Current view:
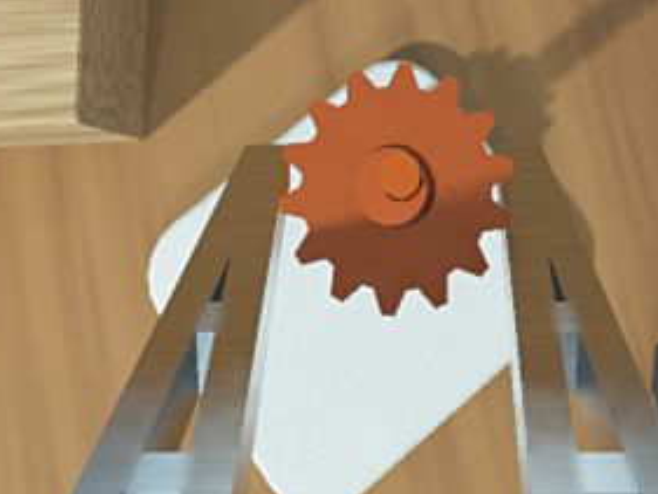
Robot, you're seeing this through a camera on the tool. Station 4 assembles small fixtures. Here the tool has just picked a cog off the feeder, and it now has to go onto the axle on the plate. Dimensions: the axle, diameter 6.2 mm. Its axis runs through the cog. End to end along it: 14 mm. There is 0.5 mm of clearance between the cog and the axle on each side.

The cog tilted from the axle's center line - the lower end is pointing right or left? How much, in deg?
3.3 degrees left
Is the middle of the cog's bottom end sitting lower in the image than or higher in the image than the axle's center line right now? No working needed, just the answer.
Lower
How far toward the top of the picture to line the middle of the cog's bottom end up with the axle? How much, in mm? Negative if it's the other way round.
3
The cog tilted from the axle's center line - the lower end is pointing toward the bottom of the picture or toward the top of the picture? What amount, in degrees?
0.9 degrees up
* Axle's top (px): (398, 174)
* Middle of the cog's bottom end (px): (391, 186)
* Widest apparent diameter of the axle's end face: 45 px
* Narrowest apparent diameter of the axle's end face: 42 px
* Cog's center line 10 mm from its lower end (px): (395, 186)
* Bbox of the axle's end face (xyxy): [377, 152, 419, 197]
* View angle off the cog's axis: 2.2 degrees
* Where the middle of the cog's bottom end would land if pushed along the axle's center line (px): (400, 194)
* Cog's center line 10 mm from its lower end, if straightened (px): (388, 184)
